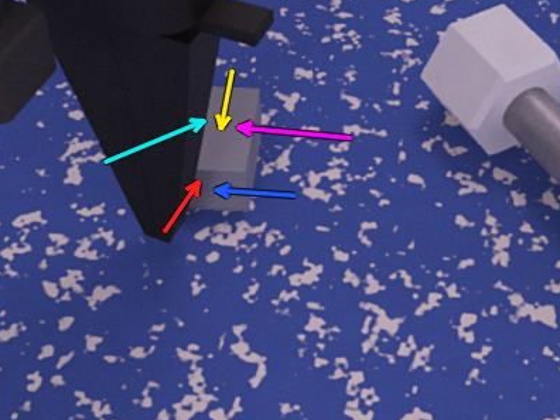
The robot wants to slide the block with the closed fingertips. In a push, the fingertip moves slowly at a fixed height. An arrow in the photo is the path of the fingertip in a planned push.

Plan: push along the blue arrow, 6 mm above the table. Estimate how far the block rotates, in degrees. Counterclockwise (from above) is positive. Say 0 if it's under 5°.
-40
